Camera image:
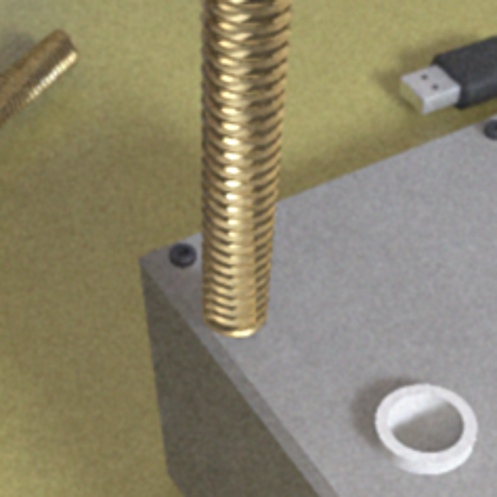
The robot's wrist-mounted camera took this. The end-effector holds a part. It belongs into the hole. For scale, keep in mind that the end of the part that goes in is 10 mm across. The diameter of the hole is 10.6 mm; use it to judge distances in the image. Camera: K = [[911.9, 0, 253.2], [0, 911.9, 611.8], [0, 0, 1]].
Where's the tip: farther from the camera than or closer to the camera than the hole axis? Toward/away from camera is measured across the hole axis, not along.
Farther
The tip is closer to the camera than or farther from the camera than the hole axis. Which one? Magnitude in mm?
16.0 mm farther
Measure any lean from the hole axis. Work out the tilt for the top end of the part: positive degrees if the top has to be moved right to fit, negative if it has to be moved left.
-3°
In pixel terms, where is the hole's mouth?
(426, 423)
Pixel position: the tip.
(234, 314)
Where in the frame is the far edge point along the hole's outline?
(427, 394)
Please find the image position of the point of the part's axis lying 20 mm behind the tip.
(239, 196)
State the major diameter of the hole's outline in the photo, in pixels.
76
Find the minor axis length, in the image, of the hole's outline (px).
58
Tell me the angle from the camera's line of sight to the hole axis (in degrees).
41
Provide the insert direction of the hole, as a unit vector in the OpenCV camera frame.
[0.00, 0.48, 0.88]
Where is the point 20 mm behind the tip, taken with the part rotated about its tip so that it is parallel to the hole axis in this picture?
(231, 195)
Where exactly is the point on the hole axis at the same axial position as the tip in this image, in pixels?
(428, 415)
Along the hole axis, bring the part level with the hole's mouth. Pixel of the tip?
(234, 322)
